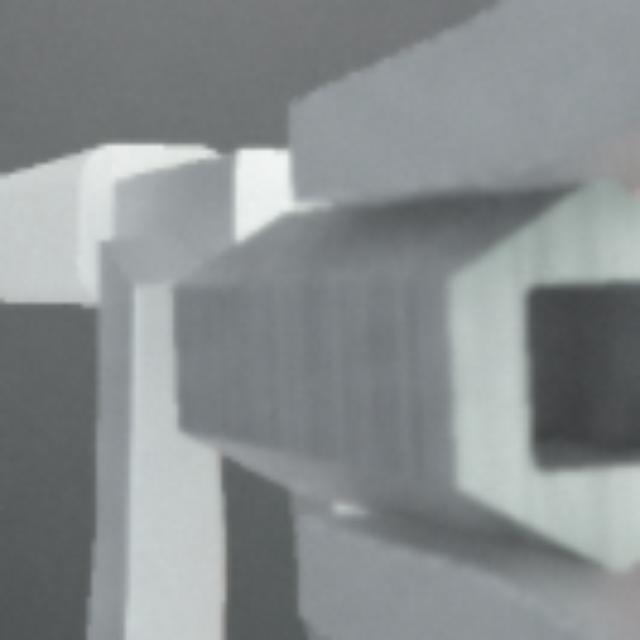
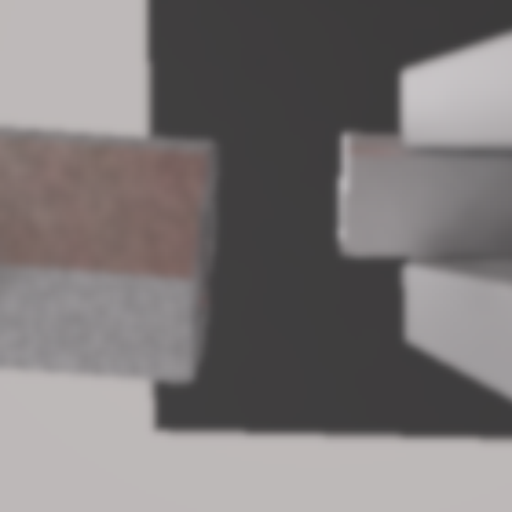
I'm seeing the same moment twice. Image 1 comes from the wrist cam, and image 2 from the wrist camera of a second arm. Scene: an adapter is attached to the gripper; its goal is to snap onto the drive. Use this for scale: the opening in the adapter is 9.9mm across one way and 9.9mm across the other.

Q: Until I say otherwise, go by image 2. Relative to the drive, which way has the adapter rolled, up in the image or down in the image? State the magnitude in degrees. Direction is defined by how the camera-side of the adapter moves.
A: 4° up

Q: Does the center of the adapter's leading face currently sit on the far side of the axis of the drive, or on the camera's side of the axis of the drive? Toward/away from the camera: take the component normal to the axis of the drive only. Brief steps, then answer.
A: Image 2: leading end at (206, 258), drive at (343, 192)
Image 1: leading end at (289, 352), drive at (292, 209)
Let g be the gap along the axis, d the offset away from image 2's camera, and s the offset downward in image 2
s ≈ 6.0 mm
In image 2 it looks 11.1 mm out along the axis: 1.0 g + 0.02 d = 11.1
In image 1 it looks 10.6 mm across the axis (down is positive): -1.0 d + 0.05 s = 10.6
Solving: g = 11.3 mm, d = -10.3 mm
So: Camera's side

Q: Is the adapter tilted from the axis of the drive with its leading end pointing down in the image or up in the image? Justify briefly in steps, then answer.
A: Leading end at (206, 258)
10 mm back along its center line: (84, 249)
If it were straight, that would be at (84, 254)
The difference has a component of 5.1 px up in the image
At about 12.22 px/mm, that's 5.1 / 12.22 = 0.4 mm
Its tail end leans asin(0.4 / 10) = 2° that way, so its leading end points down in the image
So: Down

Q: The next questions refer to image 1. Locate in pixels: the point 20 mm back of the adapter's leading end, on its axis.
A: (398, 359)

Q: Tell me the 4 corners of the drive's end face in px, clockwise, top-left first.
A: (237, 148), (348, 153), (346, 269), (235, 266)

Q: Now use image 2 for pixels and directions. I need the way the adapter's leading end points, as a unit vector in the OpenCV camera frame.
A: [1.00, 0.07, 0.00]

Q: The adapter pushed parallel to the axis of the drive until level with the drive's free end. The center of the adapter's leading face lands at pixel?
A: (344, 262)

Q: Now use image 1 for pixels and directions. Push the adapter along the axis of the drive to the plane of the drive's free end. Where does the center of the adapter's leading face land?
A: (244, 347)

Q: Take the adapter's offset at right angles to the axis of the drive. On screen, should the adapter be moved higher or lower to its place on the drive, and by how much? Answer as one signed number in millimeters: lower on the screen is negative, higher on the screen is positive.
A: +11.1 mm
